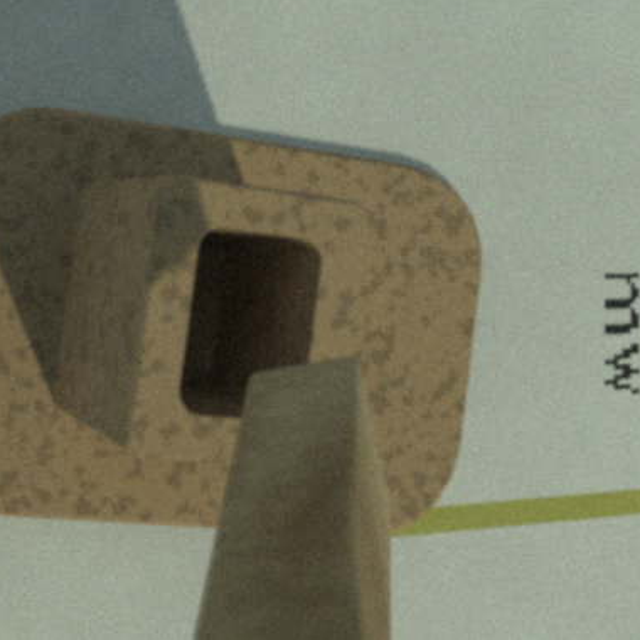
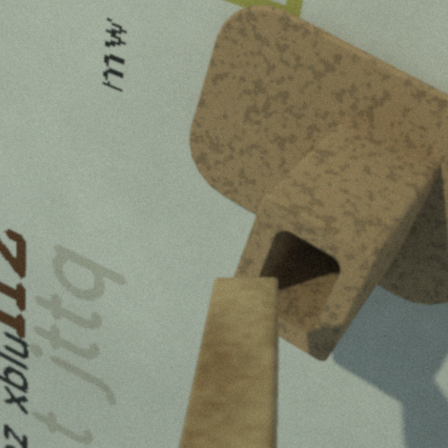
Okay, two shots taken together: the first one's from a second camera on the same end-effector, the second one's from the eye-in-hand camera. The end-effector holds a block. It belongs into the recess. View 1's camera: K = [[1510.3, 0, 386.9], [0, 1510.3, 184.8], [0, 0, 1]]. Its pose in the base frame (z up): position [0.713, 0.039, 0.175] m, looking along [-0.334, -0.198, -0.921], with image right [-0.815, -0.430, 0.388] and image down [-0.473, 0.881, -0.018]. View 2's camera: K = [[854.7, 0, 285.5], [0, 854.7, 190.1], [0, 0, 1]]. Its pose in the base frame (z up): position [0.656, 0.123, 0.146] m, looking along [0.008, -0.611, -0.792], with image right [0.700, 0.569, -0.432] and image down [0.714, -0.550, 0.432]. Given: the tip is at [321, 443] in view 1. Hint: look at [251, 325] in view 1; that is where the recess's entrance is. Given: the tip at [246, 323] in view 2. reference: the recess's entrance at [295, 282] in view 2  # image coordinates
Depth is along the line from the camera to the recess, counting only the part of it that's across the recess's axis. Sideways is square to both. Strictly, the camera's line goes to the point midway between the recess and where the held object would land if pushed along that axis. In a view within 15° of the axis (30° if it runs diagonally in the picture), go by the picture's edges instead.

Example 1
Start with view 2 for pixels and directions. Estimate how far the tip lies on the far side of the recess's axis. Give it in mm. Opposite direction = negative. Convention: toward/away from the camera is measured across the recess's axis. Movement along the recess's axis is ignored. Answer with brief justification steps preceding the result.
View 2: tip at [246, 323], recess at [295, 282]
View 1: tip at [321, 443], recess at [251, 325]
Let g be the gap along the axis, d the offset away from view 2's camera, and s the offset to the right in view 2
s ≈ -1.7 mm
In view 2 it looks 8.8 mm out along the axis: 0.67 g + 0.75 d + 0.01 s = 8.8
In view 1 it looks 8.0 mm across the axis (down is positive): -0.99 d - 0.12 s = 8.0
Solving: g = 22.0 mm, d = -7.9 mm
So: -7.9
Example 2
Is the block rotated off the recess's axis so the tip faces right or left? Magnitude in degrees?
14° left
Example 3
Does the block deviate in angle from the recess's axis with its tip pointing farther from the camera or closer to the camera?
farther
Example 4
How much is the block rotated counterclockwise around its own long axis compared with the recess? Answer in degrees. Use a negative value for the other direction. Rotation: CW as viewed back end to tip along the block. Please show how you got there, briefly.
Across its tip, its midline runs from [215, 323] to [278, 323]
Matched to the recess, that would run from [217, 312] to [276, 333]
So it's rolled about 22° counterclockwise
So: 22
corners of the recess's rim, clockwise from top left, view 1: [201, 224], [324, 241], [300, 424], [175, 413]
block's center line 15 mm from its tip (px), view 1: [312, 536]
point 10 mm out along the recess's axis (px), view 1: [286, 333]
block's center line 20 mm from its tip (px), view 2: [239, 394]
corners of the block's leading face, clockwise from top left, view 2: [214, 276], [278, 276], [278, 368], [216, 368]
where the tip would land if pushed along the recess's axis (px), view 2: [310, 247]
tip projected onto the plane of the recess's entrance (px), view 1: [239, 410]
